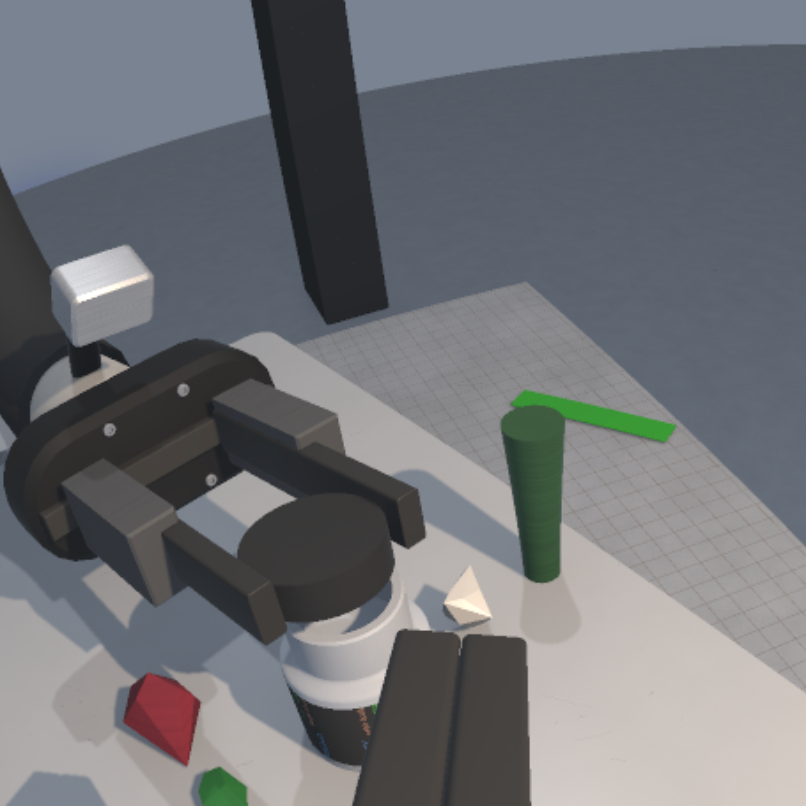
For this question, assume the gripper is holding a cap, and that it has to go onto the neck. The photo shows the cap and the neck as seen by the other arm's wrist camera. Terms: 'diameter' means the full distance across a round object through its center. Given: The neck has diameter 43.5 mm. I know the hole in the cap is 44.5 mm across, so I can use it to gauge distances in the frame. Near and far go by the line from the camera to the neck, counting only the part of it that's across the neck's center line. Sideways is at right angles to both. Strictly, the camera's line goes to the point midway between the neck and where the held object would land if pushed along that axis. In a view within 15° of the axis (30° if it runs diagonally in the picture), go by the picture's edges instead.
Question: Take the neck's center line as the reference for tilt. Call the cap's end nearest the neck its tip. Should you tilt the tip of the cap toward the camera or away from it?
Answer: away
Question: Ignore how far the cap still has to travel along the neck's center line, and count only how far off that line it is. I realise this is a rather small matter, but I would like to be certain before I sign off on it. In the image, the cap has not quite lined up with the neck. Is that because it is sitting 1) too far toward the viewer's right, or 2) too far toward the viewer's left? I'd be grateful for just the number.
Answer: 2
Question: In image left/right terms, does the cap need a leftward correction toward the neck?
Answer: No
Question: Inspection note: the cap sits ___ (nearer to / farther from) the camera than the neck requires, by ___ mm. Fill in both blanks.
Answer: Nearer to, 3.5 mm
